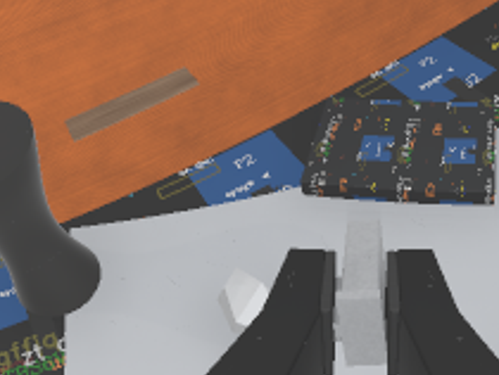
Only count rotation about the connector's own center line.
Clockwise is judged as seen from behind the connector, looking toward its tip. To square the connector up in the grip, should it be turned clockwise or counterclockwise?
clockwise
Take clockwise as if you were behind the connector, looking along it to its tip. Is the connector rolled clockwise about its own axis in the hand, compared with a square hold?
no
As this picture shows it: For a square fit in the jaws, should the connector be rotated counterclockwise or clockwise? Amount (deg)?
clockwise, 5°
